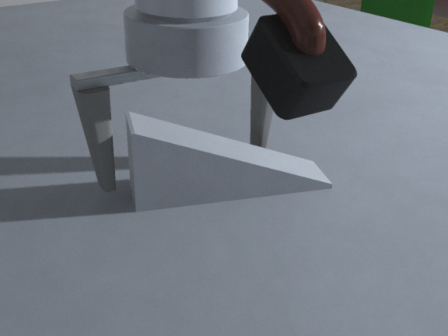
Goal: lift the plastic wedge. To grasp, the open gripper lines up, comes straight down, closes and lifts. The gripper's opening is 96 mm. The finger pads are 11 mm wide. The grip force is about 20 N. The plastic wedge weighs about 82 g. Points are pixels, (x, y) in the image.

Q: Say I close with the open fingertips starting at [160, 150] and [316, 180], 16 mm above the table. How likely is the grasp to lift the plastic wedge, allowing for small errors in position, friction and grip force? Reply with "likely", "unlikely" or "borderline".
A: borderline
